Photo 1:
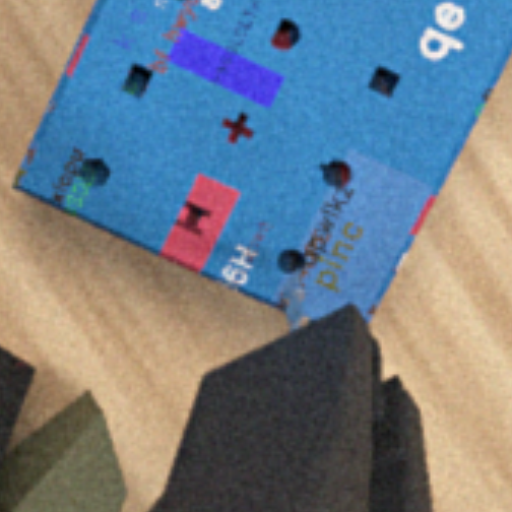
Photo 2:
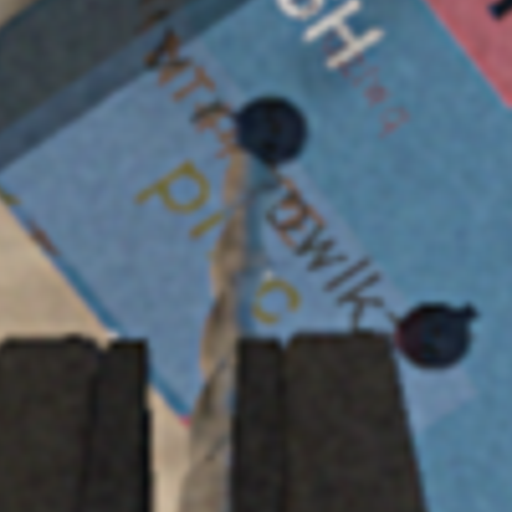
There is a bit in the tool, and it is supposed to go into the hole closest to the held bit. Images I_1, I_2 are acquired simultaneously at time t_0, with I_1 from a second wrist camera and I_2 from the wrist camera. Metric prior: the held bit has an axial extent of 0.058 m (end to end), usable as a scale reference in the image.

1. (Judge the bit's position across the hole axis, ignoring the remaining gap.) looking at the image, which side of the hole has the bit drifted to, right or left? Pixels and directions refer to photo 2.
left
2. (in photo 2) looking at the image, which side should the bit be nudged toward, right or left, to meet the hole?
right
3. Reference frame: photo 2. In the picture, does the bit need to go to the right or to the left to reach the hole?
It needs to go to the right.
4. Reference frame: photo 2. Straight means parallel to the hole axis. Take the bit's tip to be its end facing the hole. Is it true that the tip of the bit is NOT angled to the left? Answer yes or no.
yes
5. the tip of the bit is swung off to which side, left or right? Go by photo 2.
right
